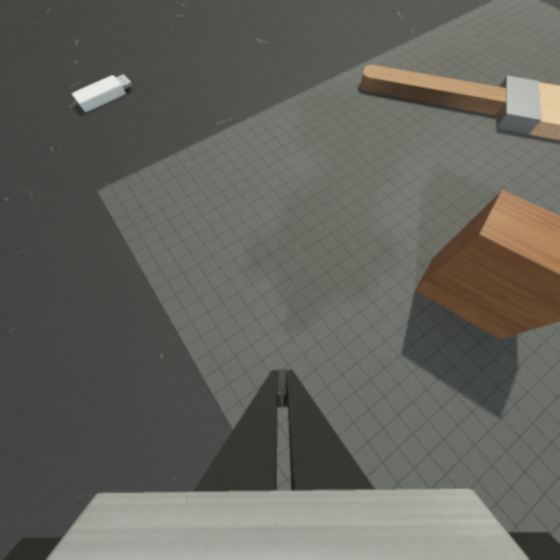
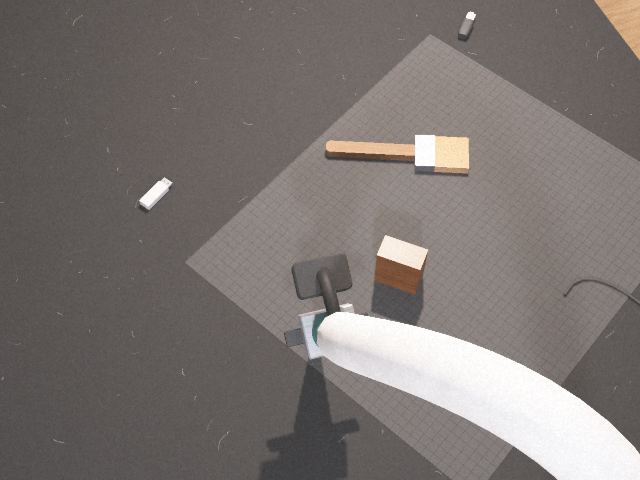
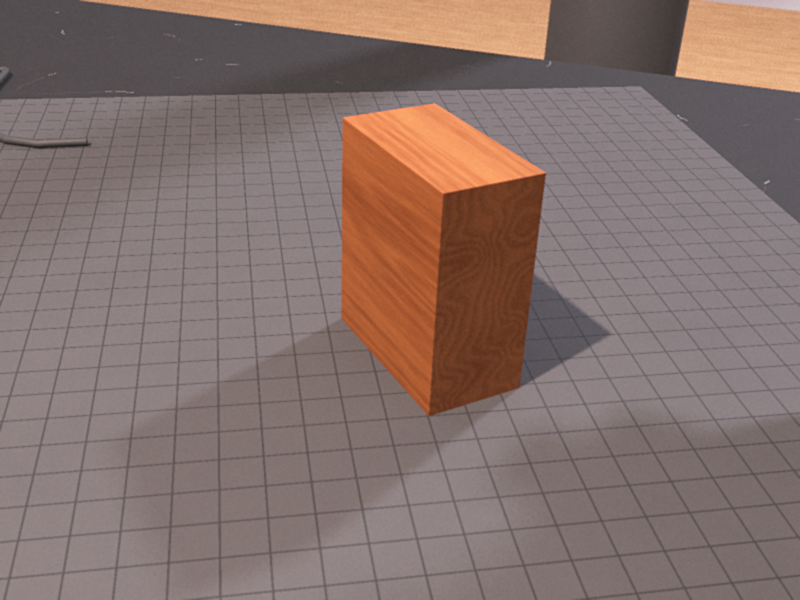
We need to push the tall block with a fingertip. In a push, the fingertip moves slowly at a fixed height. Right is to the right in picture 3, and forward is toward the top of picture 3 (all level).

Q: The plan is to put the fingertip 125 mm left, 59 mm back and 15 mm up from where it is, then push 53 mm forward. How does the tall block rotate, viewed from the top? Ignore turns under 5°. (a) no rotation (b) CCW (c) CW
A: a
